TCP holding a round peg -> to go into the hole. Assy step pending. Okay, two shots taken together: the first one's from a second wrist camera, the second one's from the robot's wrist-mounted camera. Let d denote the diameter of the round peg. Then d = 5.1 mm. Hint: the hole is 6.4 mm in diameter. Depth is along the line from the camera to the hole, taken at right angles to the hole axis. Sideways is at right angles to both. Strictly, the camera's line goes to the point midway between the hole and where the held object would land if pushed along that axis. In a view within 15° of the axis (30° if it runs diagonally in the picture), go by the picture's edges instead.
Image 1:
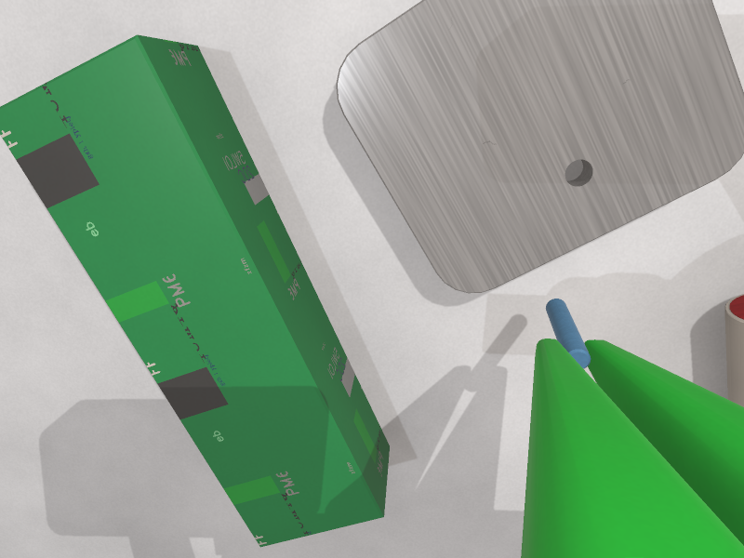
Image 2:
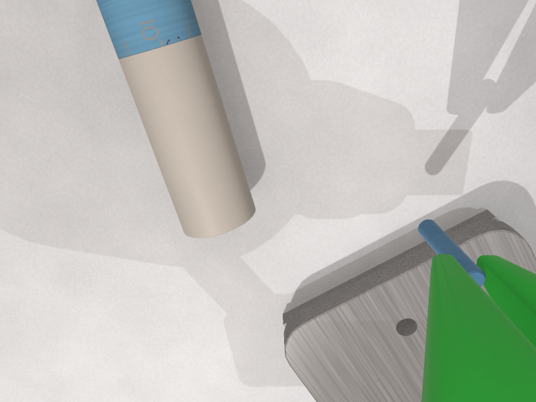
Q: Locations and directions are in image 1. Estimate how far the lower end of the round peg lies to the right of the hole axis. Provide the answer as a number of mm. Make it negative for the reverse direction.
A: -1.5

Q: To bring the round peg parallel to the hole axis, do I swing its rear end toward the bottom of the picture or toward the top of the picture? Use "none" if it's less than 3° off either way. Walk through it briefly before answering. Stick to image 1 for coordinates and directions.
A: Tip at [555, 306]
20 mm back along its center line: [570, 343]
If it were straight, that would be at [578, 343]
The difference has a component of 0.2 px toward the top of the picture
At about 4.03 px/mm, that's 0.2 / 4.03 = 0.0 mm
Its rear end leans asin(0.0 / 20) = 0° that way
Final answer: none

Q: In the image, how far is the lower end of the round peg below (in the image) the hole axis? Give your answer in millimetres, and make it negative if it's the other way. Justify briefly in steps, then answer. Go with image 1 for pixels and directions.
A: Tip at [555, 306], hole at [578, 173]
Gap along the axis ≈ 2.0 mm
Pushed straight in, it lands at [553, 303]
Its miss has a component of 131.9 px toward the bottom of the picture
Scale that way ≈ 3.86 px/mm
Offset = 131.9 / 3.86 = 34.2 mm
Final answer: 34.2

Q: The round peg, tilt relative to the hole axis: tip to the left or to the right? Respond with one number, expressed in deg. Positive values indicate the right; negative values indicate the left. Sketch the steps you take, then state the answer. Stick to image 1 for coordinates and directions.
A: Tip at [555, 306]
20 mm back along its center line: [570, 343]
If it were straight, that would be at [578, 343]
The difference has a component of 7.5 px to the left
At about 4.62 px/mm, that's 7.5 / 4.62 = 1.6 mm
Its rear end leans asin(1.6 / 20) = 5° that way, so its tip points to the right
Final answer: 5

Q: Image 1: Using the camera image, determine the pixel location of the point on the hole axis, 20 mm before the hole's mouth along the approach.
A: [608, 189]

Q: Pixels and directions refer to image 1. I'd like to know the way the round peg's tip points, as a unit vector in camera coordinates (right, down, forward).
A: [0.17, -0.35, 0.92]

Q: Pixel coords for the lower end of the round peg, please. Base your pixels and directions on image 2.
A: [426, 227]

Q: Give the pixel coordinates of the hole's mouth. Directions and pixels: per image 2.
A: [406, 327]

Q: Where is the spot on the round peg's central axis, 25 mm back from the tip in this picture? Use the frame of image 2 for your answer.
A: [469, 274]

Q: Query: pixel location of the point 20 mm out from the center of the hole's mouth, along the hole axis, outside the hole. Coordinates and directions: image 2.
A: [426, 374]

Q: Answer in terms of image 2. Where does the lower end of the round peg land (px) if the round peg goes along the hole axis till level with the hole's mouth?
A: [424, 224]
